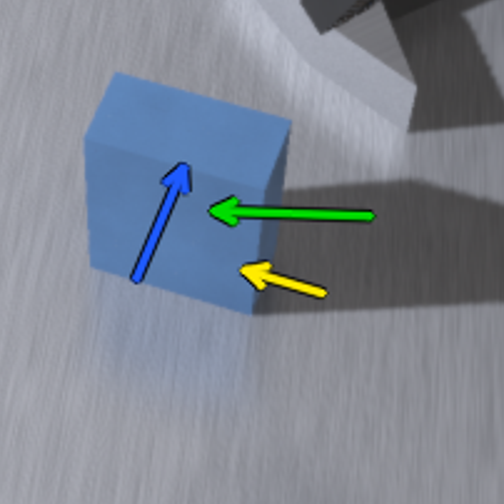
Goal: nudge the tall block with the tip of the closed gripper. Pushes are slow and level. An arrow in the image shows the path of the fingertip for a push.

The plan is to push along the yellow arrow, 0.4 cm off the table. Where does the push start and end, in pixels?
From [322, 293] to [245, 270]

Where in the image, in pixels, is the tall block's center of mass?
[185, 197]

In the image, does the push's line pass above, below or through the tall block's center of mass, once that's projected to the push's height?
Through it

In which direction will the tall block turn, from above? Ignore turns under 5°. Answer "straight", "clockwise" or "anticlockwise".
straight
